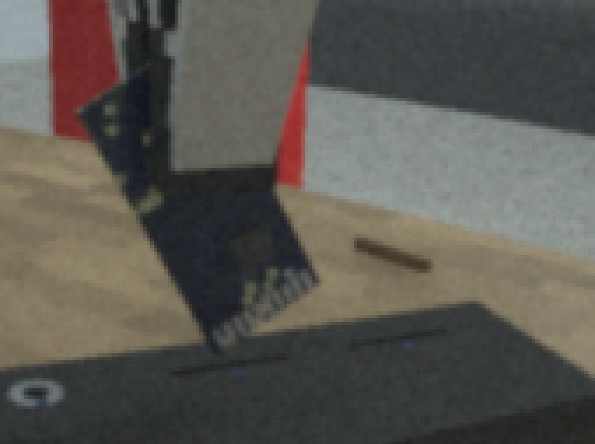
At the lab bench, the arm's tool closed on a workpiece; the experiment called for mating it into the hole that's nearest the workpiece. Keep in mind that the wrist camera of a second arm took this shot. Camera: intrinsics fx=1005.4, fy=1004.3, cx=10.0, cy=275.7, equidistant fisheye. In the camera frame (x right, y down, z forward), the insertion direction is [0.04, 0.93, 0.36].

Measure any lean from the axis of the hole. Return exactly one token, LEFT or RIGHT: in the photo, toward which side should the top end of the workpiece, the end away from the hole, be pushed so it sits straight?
RIGHT
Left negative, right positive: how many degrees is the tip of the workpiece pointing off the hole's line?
28°
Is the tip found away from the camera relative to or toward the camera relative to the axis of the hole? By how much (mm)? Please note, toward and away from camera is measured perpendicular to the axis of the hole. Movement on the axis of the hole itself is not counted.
Toward, 2.1 mm
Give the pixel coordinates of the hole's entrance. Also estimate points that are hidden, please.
(229, 364)
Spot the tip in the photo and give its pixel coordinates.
(267, 318)
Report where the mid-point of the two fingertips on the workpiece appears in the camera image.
(199, 179)
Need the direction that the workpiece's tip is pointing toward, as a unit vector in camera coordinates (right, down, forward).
[0.51, 0.81, 0.30]
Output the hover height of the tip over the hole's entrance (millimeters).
10.1 mm
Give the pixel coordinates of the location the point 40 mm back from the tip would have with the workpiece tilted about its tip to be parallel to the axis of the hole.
(277, 82)
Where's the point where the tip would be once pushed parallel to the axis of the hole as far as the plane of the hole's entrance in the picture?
(263, 372)
